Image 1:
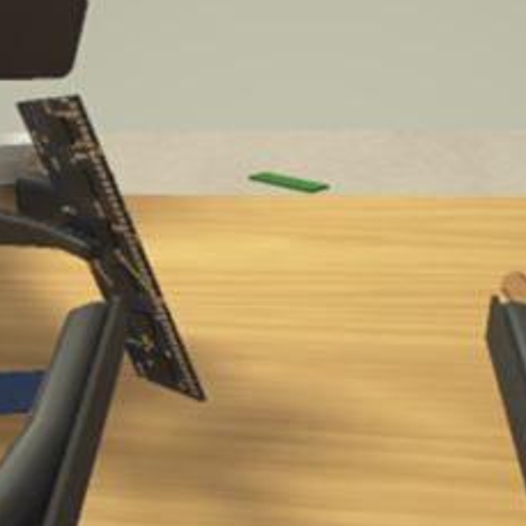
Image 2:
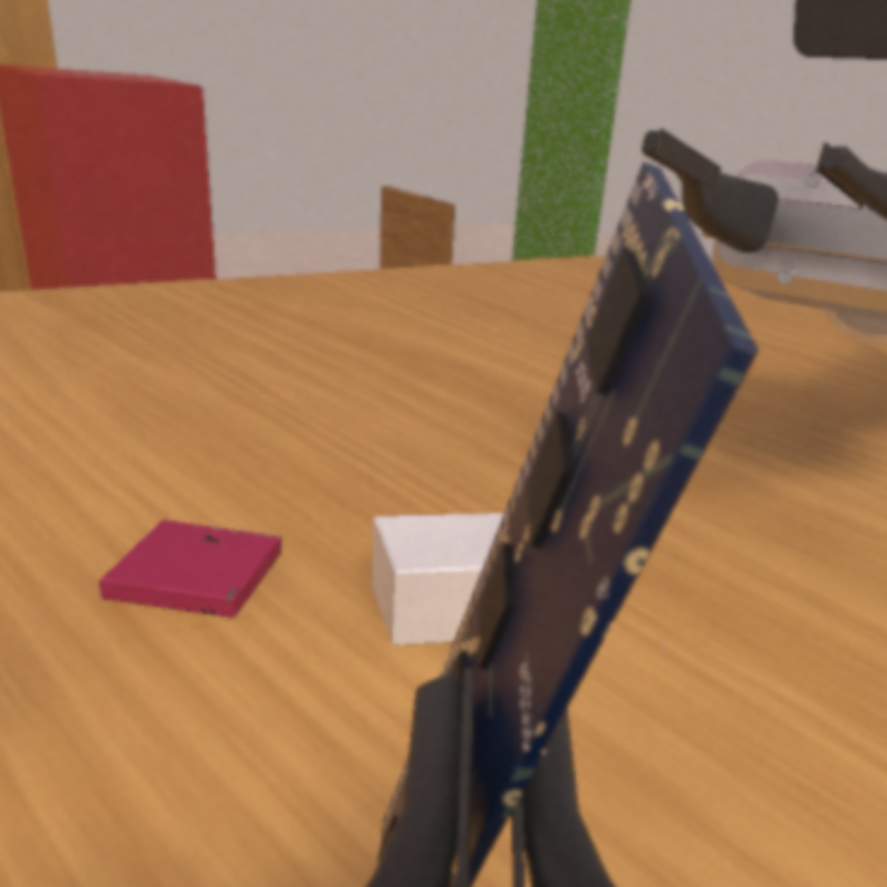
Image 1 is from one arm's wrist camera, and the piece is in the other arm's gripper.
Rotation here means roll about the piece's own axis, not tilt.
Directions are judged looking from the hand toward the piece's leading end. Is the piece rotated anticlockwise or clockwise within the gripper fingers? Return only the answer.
Clockwise
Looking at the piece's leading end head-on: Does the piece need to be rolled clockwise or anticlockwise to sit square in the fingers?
Clockwise
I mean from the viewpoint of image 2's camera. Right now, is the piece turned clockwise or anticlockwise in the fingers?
Clockwise
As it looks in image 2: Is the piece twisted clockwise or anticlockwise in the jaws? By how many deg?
Clockwise, 19°
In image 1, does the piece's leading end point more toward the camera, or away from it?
Toward
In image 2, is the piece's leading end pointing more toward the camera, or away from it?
Away
